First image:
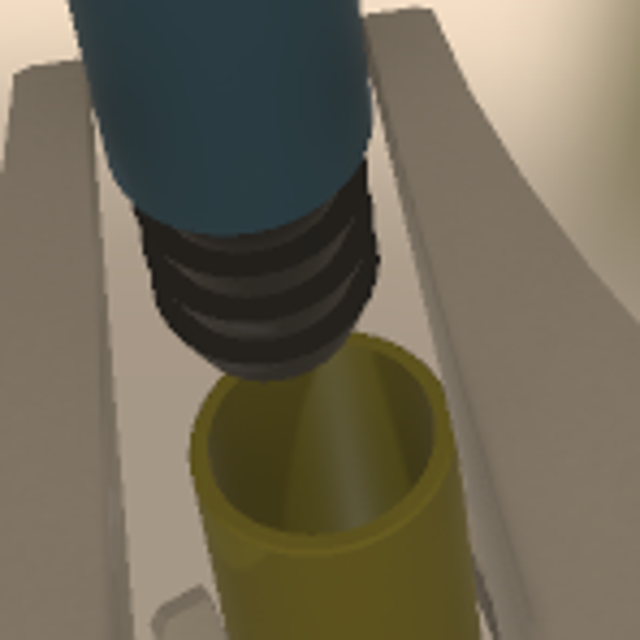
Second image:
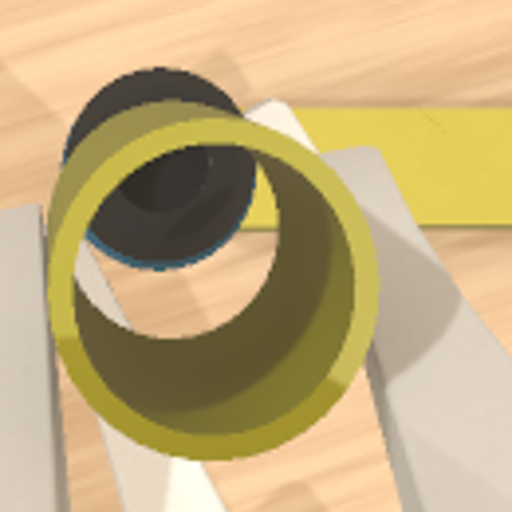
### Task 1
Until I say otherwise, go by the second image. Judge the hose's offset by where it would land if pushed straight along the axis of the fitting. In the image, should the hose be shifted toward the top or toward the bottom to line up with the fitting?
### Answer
Toward the top

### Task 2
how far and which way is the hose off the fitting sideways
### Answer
0.9 mm right

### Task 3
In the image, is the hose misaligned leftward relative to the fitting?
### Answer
No

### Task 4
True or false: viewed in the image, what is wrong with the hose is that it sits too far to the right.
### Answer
True

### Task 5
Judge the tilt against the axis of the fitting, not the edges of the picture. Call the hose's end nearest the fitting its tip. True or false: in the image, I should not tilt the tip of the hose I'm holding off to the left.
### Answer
True

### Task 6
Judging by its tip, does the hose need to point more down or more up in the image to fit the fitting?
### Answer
down

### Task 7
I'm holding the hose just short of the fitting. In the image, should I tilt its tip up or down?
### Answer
Down

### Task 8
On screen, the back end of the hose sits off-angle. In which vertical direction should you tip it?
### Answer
Up
